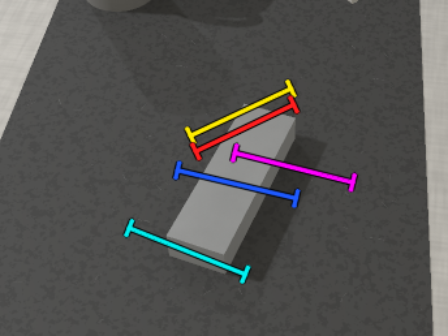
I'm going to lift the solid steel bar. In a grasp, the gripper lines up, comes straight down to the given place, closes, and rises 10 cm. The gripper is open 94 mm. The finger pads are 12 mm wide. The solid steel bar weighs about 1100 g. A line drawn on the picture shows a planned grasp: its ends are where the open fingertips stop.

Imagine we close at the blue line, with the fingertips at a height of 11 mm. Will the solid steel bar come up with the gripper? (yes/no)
yes
